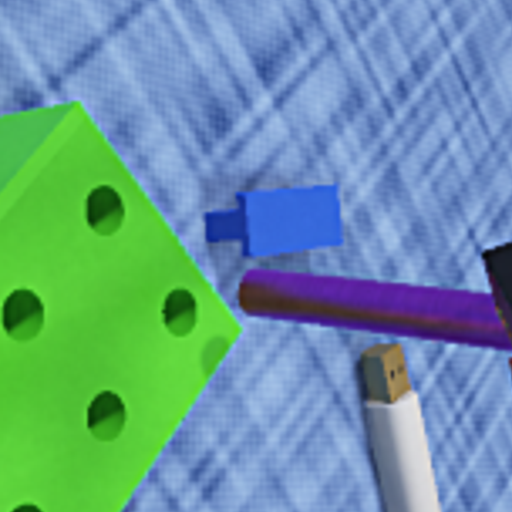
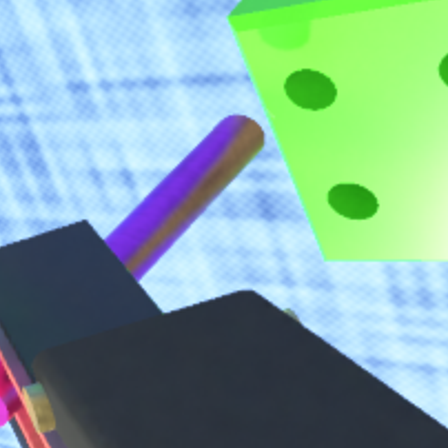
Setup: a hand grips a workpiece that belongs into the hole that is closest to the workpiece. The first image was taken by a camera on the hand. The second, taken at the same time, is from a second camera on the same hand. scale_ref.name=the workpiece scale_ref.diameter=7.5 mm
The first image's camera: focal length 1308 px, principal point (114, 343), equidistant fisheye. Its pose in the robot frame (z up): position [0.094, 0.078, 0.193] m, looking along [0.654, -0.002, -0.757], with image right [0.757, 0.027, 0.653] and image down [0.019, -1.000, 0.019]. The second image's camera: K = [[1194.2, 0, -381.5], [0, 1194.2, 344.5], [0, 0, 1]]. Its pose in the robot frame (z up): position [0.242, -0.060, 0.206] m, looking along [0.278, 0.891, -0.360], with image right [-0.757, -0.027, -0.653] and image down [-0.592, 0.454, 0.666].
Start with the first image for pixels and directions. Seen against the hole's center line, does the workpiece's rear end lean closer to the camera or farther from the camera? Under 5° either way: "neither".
neither
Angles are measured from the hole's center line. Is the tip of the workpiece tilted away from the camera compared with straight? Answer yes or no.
no
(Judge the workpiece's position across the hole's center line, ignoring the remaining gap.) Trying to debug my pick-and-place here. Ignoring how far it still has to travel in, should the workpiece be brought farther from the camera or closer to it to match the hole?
Closer
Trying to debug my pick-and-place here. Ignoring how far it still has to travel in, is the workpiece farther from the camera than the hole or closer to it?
Farther
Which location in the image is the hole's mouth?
(180, 312)
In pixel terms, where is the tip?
(253, 292)
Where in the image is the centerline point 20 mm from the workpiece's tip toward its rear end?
(361, 305)
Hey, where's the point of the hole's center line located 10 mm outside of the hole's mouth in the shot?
(225, 312)
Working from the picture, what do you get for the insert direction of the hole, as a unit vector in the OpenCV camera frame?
[-0.65, -0.02, 0.76]
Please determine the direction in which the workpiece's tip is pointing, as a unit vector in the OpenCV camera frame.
[-0.70, -0.12, 0.70]
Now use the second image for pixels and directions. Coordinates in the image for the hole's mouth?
(310, 89)
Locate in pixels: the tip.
(240, 136)
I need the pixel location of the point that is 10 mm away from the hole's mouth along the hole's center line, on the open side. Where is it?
(280, 129)
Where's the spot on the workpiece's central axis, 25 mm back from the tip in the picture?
(157, 222)
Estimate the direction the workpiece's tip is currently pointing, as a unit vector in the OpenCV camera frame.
[0.70, -0.57, 0.42]
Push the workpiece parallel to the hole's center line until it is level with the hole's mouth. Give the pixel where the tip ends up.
(276, 90)
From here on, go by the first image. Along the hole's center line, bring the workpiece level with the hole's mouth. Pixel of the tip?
(198, 292)
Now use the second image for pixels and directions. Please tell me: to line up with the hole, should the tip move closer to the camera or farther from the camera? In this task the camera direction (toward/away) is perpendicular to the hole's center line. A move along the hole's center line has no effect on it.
Closer
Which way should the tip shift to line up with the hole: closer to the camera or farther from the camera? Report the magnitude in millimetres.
3.2 mm closer
